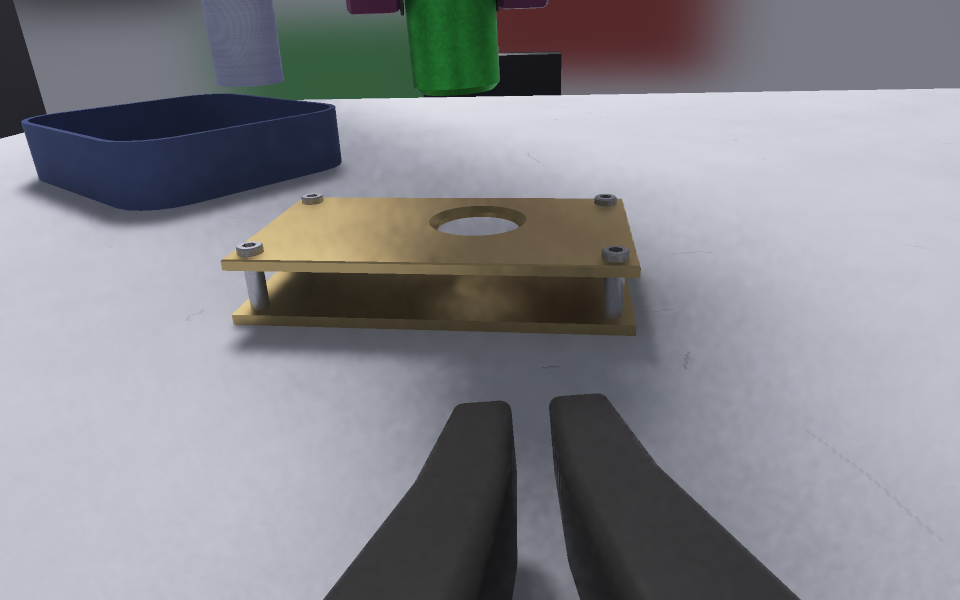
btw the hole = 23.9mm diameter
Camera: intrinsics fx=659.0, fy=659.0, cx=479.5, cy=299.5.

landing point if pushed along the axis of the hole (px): (462, 218)
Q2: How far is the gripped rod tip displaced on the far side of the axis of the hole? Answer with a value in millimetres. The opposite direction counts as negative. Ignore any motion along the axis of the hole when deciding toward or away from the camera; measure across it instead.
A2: +1.5
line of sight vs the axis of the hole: 72.4 degrees
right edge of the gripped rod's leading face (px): (493, 87)
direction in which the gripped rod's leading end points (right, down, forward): [0.07, 0.90, 0.42]
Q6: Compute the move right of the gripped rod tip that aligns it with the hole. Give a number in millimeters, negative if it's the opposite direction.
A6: +4.3
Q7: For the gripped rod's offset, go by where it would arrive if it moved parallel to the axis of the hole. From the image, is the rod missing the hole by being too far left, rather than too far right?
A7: Yes
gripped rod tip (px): (457, 90)
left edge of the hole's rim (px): (436, 221)
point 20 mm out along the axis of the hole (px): (475, 149)
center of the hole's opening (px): (477, 219)
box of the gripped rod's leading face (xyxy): [420, 84, 493, 95]
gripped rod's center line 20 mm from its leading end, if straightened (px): (453, 7)
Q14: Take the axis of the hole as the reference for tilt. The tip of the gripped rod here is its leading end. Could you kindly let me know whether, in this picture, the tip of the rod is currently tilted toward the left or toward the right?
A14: The tip is tilted toward the right.
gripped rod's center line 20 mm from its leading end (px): (450, 7)
